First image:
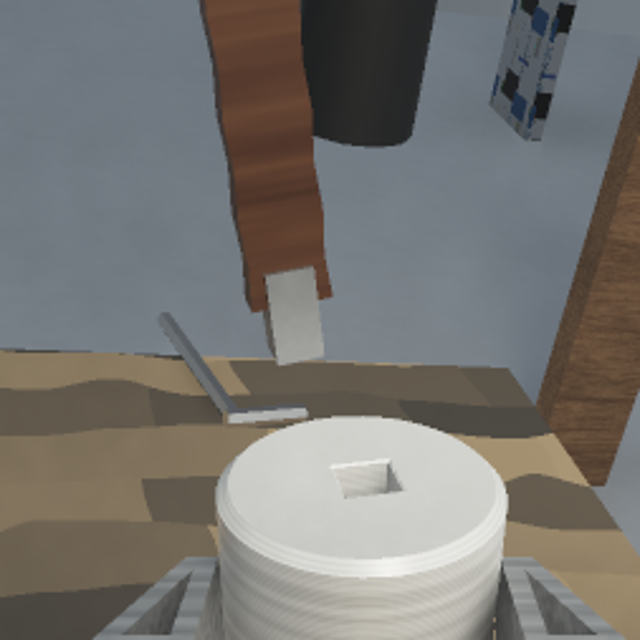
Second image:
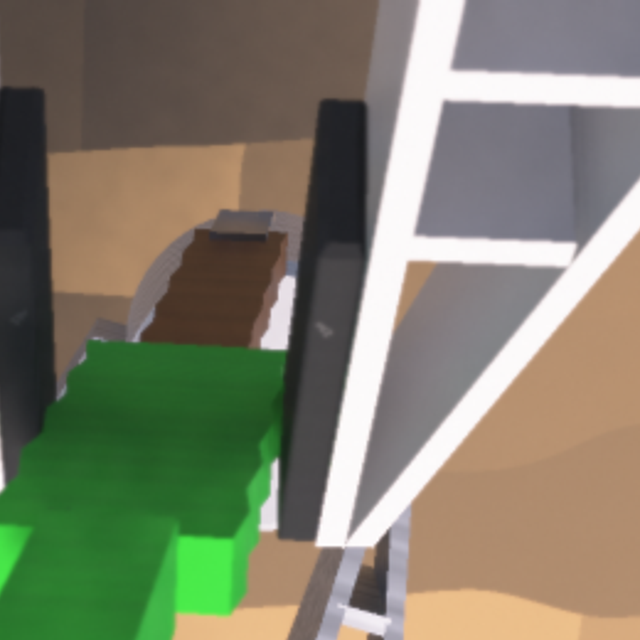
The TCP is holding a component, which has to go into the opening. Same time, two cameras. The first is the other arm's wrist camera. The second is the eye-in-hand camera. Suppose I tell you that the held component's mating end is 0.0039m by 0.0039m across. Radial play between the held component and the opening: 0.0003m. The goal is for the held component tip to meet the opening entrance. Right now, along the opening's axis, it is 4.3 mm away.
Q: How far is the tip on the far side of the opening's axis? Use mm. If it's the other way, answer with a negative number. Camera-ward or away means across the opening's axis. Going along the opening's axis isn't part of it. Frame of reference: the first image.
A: 12.7
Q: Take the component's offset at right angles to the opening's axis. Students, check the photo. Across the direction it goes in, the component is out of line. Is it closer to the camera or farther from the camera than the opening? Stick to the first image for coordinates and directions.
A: Farther
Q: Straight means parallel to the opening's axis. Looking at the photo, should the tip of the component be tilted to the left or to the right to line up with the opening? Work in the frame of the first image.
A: To the left.
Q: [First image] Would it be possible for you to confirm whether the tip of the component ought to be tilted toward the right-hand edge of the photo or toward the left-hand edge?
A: It ought to be tilted toward the left-hand edge.
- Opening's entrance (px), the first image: (367, 478)
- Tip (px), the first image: (296, 352)
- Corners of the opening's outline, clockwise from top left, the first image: (331, 466), (387, 460), (403, 490), (345, 497)
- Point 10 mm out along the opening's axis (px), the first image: (370, 360)
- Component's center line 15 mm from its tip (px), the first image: (271, 173)
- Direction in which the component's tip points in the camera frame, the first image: [0.09, 0.82, 0.56]
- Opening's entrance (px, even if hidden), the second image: (268, 398)
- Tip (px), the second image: (246, 237)
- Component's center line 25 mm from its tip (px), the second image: (211, 322)
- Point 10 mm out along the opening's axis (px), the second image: (272, 442)
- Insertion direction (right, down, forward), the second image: [0.04, -0.46, 0.88]
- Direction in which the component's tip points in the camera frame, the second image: [0.15, -0.42, 0.89]
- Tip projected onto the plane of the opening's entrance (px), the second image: (245, 222)
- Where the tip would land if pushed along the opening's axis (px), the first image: (296, 398)
